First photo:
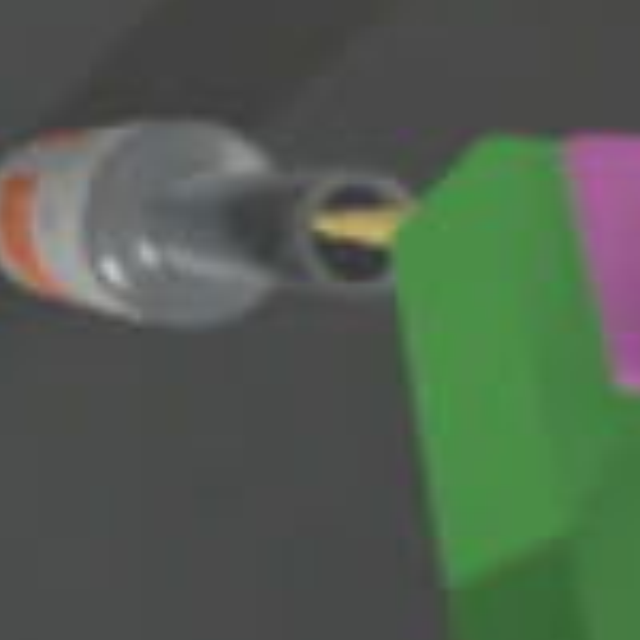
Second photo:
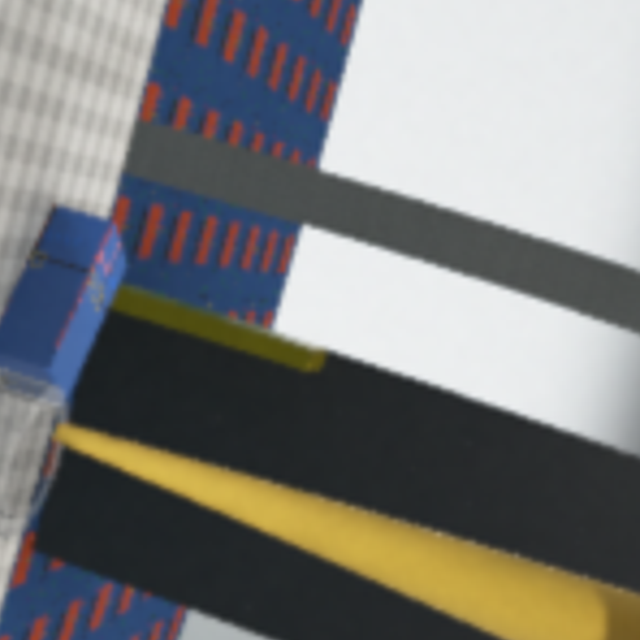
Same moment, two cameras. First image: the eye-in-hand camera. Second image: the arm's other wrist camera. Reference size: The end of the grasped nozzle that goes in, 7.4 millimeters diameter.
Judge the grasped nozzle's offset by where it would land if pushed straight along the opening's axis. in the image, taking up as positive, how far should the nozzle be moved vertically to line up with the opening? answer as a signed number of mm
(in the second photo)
-3 mm
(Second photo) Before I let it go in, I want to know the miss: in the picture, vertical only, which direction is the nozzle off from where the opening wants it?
Up
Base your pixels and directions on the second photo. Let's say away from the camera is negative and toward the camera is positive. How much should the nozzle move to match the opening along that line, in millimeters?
-4 mm
